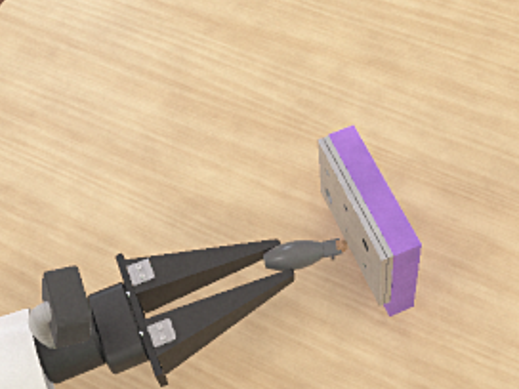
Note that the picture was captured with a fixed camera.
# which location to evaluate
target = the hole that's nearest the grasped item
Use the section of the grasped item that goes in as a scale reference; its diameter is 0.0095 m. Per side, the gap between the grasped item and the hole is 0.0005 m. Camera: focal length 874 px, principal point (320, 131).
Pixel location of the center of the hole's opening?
(365, 244)

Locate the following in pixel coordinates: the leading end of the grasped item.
(347, 244)

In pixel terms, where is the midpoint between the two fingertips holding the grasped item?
(287, 258)

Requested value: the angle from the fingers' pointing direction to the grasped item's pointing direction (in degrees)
17 deg

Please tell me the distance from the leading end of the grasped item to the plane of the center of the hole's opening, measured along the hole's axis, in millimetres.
12.0 mm

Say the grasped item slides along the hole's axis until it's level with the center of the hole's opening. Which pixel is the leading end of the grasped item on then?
(361, 238)

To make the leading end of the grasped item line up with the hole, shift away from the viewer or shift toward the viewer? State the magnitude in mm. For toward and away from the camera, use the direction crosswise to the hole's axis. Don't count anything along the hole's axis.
Hard to tell from this view: somewhere between 25.0 mm toward and 4.0 mm away. I'd look again from closer, or from another side.

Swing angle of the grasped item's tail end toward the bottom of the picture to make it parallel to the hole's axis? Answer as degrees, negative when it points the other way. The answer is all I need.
11

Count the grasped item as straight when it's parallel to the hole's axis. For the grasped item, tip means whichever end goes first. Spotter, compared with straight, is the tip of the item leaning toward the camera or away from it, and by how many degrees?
Toward the camera, 14°

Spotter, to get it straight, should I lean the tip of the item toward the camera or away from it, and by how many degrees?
Away from the camera, 14°
